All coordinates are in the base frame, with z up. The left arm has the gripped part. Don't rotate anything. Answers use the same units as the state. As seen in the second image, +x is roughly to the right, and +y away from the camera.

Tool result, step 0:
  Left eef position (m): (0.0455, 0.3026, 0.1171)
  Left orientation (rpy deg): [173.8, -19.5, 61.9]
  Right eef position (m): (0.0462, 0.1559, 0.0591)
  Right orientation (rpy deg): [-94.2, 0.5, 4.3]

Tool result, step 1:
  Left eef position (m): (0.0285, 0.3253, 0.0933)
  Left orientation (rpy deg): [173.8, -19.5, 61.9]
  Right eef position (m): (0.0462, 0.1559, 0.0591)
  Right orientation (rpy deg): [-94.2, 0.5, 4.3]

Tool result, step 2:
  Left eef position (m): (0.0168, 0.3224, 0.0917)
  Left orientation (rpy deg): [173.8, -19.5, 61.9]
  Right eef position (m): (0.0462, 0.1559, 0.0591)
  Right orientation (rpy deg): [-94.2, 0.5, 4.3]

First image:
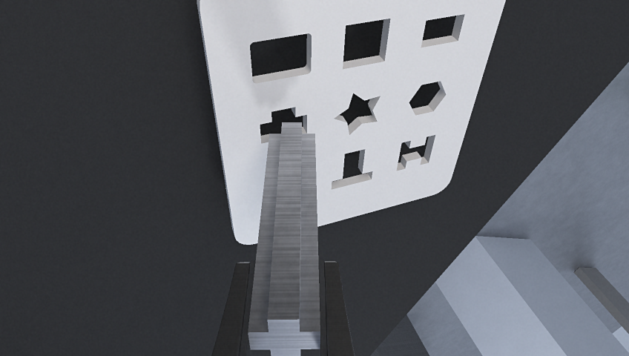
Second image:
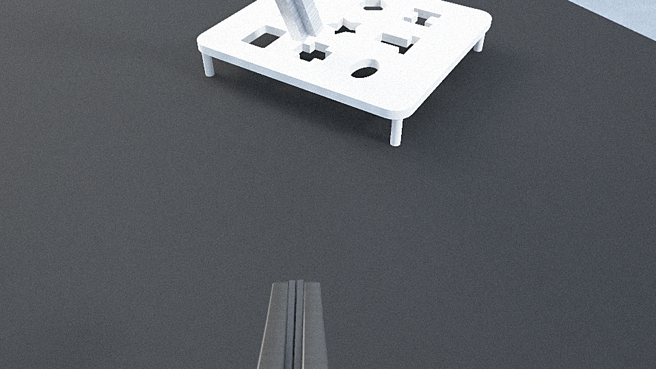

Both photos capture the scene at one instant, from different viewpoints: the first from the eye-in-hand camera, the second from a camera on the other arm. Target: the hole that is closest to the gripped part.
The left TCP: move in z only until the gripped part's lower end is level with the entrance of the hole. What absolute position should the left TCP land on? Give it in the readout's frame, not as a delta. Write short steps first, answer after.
Now at (0.0168, 0.3224, 0.0917)
Move by (0.0000, 0.0000, -0.0118)
x: 0.0168 + 0.0000 = 0.0168
y: 0.3224 + 0.0000 = 0.3224
z: 0.0917 - 0.0118 = 0.0799
Final answer: (0.0168, 0.3224, 0.0799)

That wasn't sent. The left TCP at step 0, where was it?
(0.0455, 0.3026, 0.1171)

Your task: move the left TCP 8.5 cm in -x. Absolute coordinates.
(-0.0682, 0.3224, 0.0917)
